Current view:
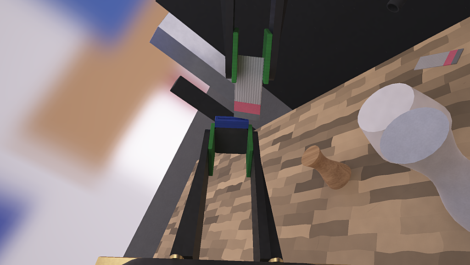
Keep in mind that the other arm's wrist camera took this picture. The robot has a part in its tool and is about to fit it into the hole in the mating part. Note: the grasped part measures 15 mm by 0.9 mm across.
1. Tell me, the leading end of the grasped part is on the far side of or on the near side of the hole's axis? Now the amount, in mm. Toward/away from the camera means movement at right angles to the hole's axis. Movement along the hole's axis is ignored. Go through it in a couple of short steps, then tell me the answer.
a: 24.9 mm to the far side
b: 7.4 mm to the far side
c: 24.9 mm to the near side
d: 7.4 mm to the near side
Tip at (246, 118), hole at (231, 118)
Gap along the axis ≈ 3.6 mm
Pushed straight in, it lands at (246, 124)
Its miss has a component of 5.3 px to the near side
Scale that way ≈ 0.72 px/mm
Offset = 5.3 / 0.72 = 7.4 mm
Answer: d
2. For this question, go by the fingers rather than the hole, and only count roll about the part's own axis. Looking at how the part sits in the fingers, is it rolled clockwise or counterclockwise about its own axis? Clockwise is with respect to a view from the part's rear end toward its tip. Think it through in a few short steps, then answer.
Across its tip, its midline runs from (234, 116) to (259, 120)
Square in the fingers, that would run from (233, 118) to (259, 119)
So it's rolled about 15° clockwise
Answer: clockwise
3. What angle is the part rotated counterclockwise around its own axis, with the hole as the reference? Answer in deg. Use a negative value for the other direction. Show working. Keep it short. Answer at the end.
Across its tip, its midline runs from (234, 116) to (259, 120)
Matched to the hole, that would run from (233, 118) to (259, 119)
So it's rolled about 17° clockwise
Answer: -17
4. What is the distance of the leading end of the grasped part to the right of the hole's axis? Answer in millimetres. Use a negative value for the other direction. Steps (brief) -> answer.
Tip at (246, 118), hole at (231, 118)
Gap along the axis ≈ 3.6 mm
Pushed straight in, it lands at (246, 124)
Its miss has a component of 14.6 px right
Scale that way ≈ 1.69 px/mm
Offset = 14.6 / 1.69 = 8.6 mm
Answer: +8.6
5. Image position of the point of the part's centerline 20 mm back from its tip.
(248, 85)
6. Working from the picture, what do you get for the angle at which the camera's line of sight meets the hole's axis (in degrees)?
66
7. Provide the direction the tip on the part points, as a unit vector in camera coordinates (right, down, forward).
[-0.02, 0.86, 0.51]
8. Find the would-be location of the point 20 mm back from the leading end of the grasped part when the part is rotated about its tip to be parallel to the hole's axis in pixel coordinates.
(248, 84)
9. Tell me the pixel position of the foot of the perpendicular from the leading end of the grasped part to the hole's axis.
(232, 112)
